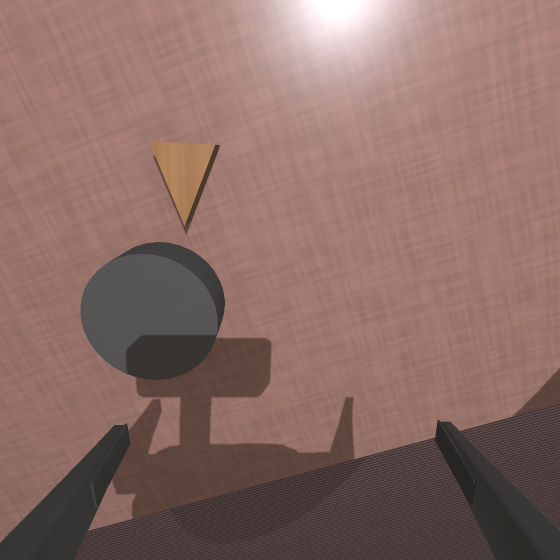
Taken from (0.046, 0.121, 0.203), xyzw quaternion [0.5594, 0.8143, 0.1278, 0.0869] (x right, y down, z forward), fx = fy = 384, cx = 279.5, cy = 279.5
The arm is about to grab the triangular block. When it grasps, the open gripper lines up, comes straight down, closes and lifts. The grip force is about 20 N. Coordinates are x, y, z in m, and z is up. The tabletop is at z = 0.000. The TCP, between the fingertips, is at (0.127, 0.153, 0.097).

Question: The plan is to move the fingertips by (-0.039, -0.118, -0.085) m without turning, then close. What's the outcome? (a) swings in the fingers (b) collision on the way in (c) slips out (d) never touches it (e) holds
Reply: b

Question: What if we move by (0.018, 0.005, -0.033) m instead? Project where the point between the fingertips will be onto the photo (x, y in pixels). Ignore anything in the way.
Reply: (278, 414)

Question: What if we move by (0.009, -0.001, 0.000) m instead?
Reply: (270, 450)

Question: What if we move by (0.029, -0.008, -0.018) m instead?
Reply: (236, 450)

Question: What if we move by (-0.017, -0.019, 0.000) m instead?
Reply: (246, 370)

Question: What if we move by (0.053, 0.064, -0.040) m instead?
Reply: (364, 498)

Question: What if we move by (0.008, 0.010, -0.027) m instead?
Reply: (298, 410)

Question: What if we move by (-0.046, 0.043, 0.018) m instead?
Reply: (495, 390)
